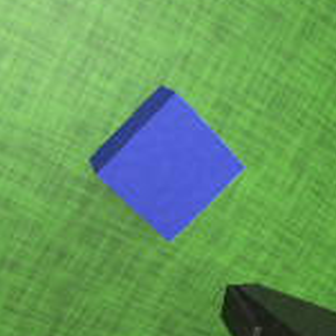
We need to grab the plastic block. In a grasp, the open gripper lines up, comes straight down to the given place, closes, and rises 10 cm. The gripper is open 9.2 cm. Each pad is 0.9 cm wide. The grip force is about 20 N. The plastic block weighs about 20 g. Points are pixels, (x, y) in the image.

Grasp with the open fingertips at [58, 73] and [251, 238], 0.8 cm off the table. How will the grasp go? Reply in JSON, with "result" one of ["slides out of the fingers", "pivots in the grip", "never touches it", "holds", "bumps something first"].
{"result": "holds"}
